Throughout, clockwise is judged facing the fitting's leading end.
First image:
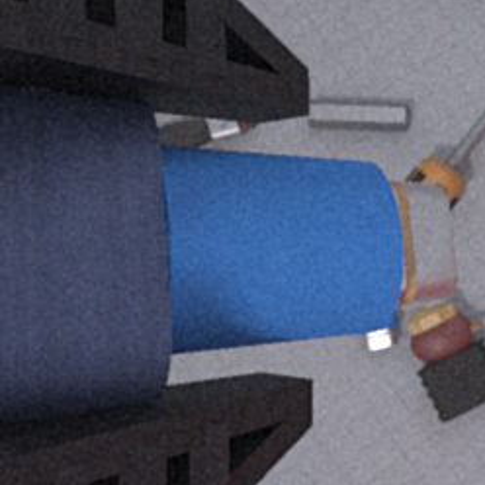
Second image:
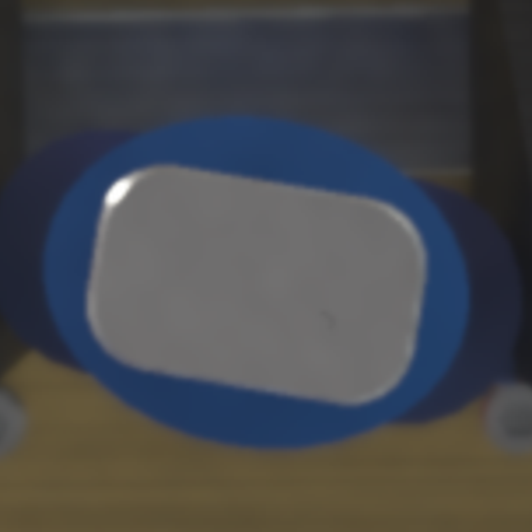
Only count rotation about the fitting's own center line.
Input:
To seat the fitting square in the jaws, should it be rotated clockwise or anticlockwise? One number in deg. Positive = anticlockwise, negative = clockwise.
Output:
10
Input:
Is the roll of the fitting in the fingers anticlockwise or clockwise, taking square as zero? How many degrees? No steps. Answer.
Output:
Clockwise, 10 degrees
